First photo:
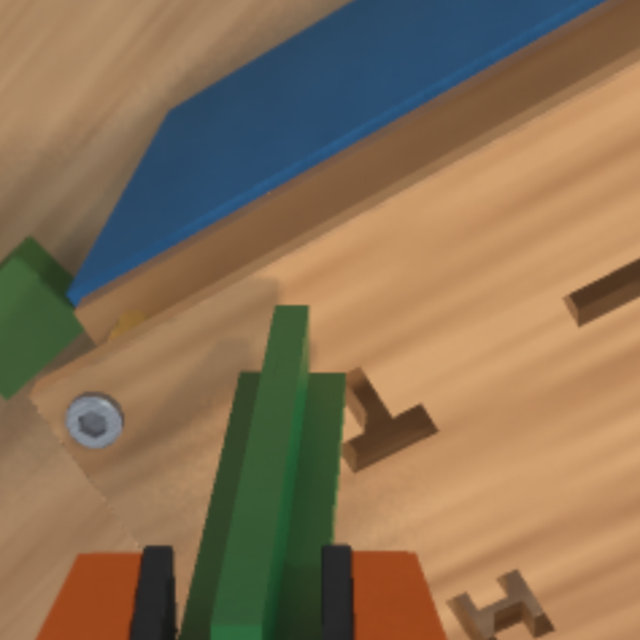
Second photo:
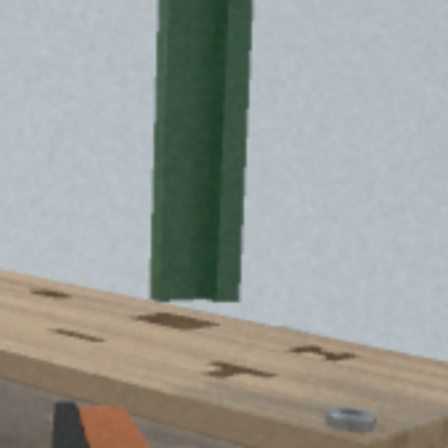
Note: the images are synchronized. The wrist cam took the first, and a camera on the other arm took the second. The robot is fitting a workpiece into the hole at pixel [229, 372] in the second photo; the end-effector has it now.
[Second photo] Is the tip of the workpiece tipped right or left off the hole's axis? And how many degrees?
right, 6°
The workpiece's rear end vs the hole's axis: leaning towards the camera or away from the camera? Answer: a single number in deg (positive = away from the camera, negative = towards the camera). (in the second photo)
1
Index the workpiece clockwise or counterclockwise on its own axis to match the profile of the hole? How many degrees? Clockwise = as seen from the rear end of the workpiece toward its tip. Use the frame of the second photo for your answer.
counterclockwise, 31°
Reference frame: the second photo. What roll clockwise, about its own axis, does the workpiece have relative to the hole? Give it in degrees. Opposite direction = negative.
31
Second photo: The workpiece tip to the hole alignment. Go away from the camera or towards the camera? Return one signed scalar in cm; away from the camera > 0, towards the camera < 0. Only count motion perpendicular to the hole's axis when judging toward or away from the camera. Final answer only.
1.18
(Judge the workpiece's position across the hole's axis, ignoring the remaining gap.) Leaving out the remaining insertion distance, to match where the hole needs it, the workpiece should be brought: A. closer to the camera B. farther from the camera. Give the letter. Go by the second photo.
B
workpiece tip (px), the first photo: (292, 356)
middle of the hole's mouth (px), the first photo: (370, 413)
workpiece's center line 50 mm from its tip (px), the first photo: (255, 581)
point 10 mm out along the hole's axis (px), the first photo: (363, 456)
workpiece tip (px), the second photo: (188, 298)
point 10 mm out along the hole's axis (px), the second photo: (238, 307)
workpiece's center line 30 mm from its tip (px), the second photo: (196, 82)
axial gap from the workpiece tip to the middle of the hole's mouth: 1.23 cm
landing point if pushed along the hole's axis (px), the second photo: (176, 382)
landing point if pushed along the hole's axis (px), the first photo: (305, 307)
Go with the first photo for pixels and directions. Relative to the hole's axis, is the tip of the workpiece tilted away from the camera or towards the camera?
away
